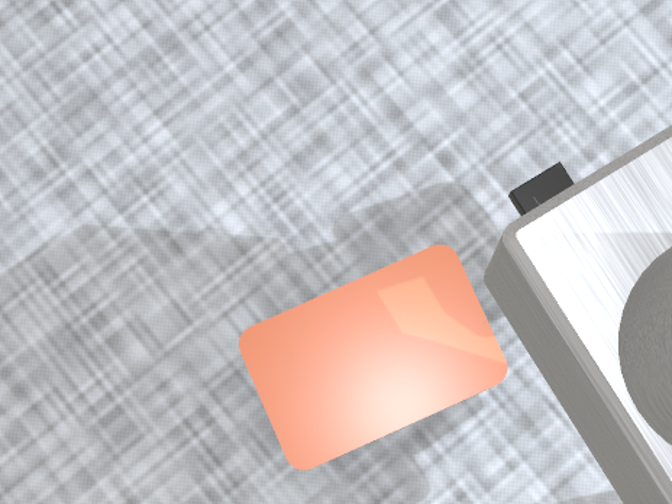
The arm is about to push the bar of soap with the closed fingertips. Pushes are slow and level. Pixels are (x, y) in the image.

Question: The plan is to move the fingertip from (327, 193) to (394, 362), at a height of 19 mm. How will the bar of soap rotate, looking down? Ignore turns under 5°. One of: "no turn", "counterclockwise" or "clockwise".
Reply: clockwise
